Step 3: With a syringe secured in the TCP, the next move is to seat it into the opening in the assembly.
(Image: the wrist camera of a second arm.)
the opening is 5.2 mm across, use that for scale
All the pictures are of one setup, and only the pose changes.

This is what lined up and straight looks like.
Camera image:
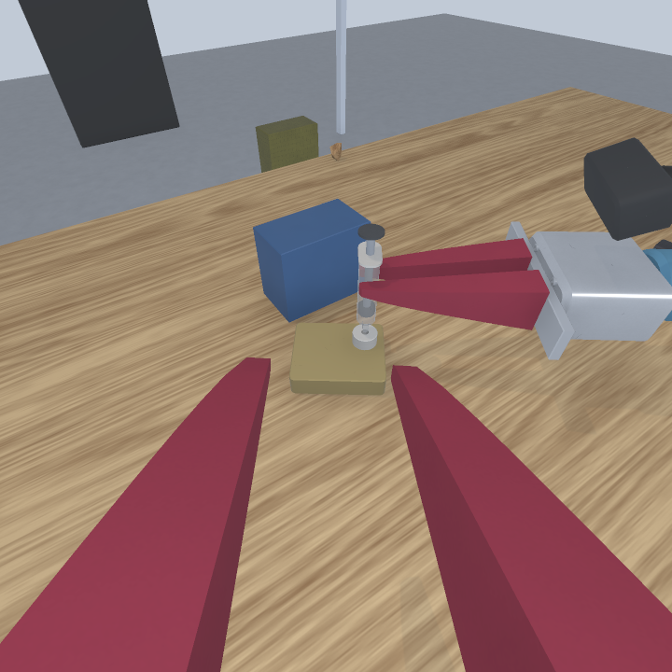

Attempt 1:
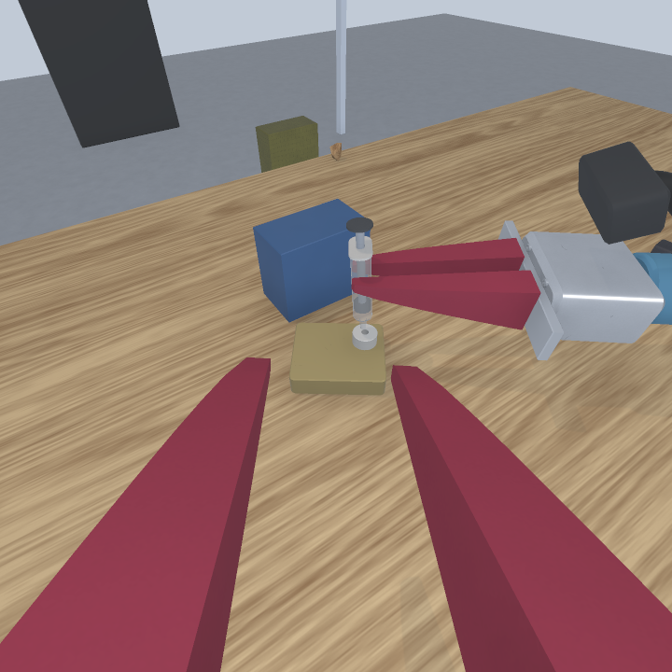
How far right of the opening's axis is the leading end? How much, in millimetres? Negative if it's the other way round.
-1.5
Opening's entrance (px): (365, 332)
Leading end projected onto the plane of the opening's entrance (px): (362, 332)

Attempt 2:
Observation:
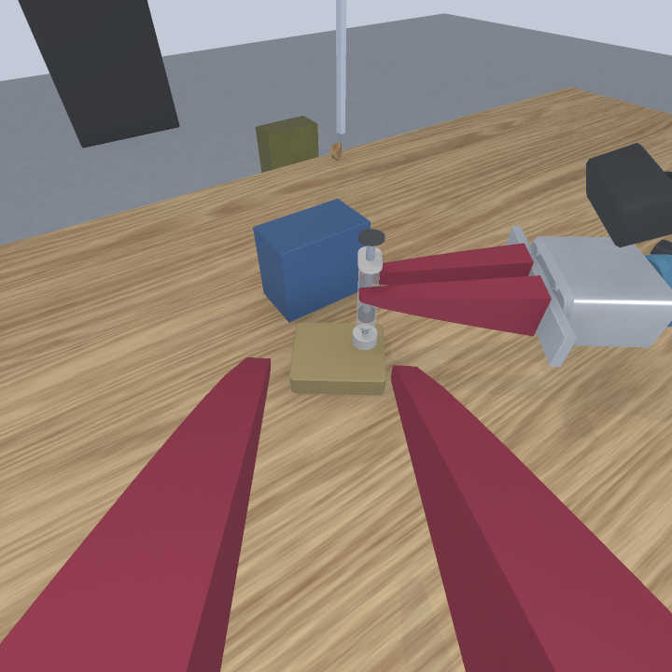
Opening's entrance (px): (365, 332)
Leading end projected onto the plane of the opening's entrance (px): (365, 336)

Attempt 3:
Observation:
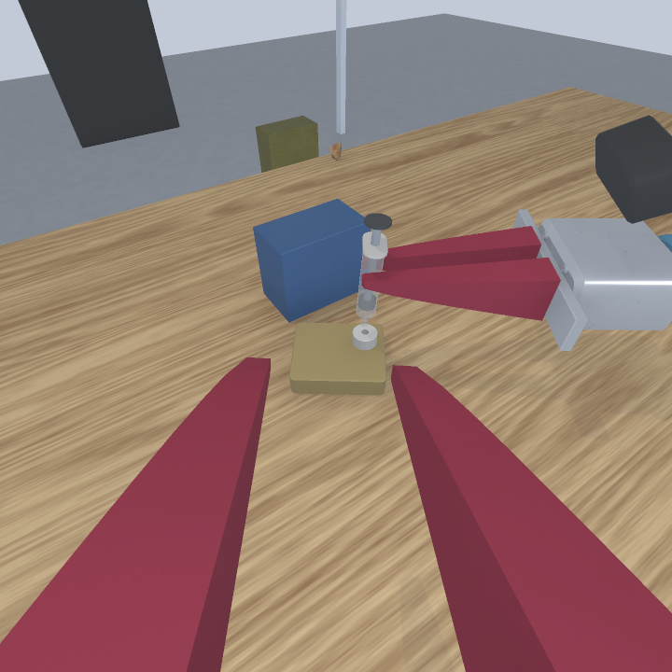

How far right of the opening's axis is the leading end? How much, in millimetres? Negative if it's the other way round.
-1.1
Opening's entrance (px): (365, 332)
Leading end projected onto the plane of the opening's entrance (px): (363, 334)

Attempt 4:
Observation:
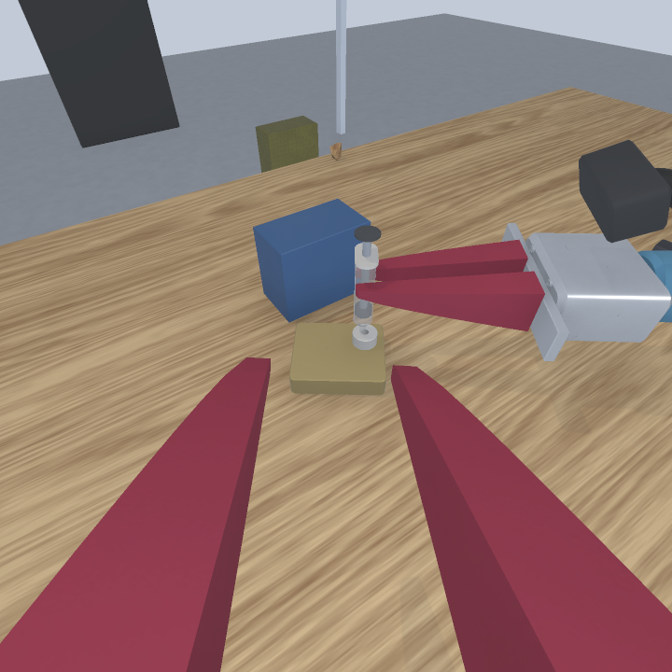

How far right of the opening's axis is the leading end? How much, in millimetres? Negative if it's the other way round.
-2.1
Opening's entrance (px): (365, 332)
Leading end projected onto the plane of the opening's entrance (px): (362, 332)

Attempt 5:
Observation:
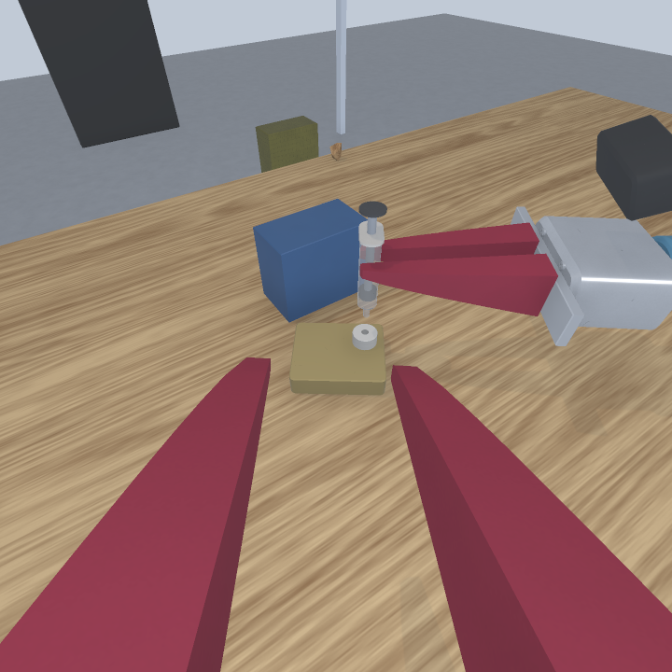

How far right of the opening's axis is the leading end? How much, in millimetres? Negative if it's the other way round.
0.0
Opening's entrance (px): (365, 332)
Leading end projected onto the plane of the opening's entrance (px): (365, 332)

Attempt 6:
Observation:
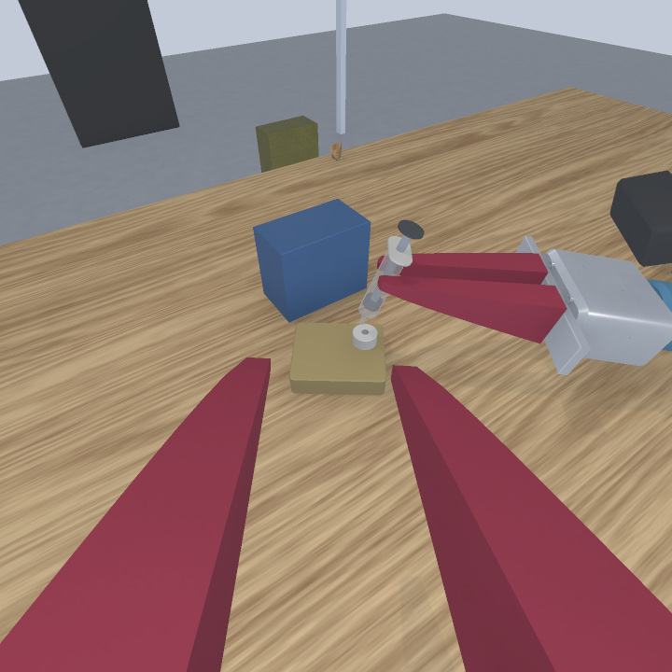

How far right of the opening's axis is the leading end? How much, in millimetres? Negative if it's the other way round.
-2.8
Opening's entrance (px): (365, 332)
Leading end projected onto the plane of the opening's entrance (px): (361, 332)
